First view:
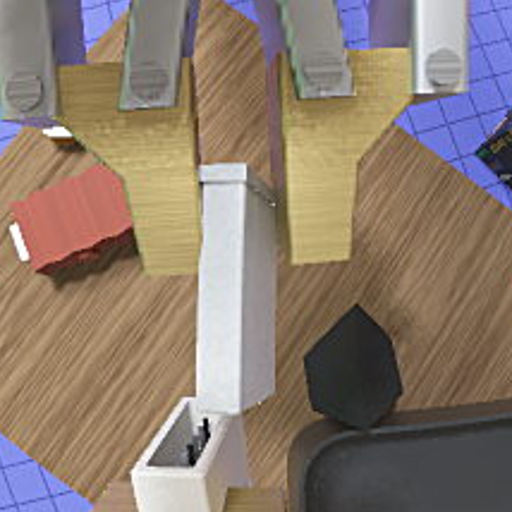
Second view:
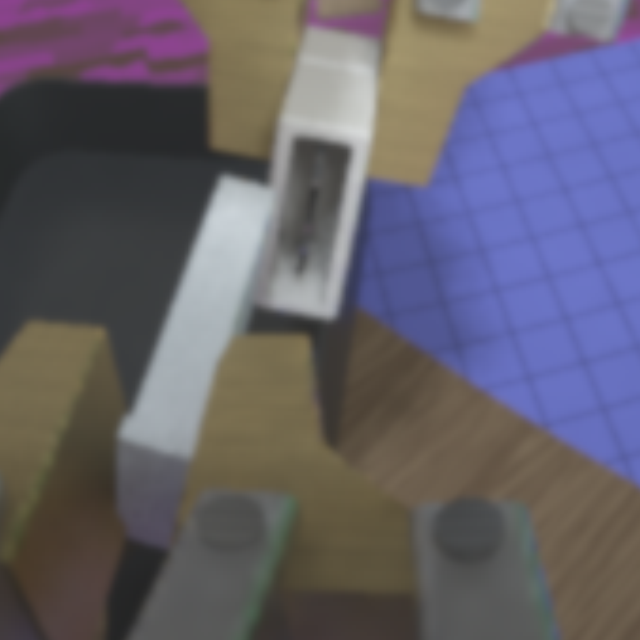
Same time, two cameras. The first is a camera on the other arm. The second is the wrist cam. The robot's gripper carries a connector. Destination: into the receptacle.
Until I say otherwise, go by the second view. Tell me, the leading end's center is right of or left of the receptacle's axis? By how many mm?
7 mm left
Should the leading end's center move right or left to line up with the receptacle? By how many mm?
7 mm right
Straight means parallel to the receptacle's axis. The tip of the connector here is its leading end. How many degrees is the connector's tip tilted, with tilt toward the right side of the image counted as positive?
3°
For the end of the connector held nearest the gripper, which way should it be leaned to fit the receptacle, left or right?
right
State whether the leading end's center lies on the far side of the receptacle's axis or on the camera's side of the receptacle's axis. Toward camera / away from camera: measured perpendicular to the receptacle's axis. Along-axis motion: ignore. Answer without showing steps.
Far side
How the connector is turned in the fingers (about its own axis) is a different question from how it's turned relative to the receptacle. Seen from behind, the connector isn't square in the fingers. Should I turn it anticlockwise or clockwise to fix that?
anticlockwise
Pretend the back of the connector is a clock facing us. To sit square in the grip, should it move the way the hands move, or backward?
It should move backward, 16°.
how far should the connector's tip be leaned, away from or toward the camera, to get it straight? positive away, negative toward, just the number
+15°
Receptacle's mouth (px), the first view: [191, 430]
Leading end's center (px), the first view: [239, 402]
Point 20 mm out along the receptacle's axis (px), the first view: [172, 286]
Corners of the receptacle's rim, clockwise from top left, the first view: [188, 399], [229, 399], [194, 468], [144, 466]
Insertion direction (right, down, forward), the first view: [0.06, 1.00, 0.04]
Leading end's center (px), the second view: [237, 245]
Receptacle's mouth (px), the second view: [308, 226]
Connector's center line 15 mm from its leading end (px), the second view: [197, 365]
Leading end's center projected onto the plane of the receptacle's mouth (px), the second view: [243, 227]
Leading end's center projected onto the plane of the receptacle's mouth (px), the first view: [242, 425]
